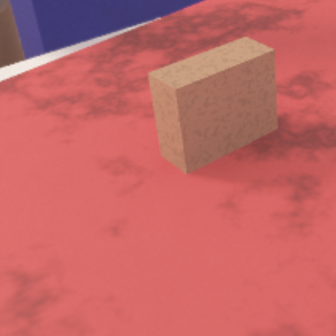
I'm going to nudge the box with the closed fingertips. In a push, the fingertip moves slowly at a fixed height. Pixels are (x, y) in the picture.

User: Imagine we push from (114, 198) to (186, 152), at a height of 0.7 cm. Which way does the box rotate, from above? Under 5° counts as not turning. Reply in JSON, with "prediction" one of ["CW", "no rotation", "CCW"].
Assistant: {"prediction": "no rotation"}

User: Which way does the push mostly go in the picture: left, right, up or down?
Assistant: right
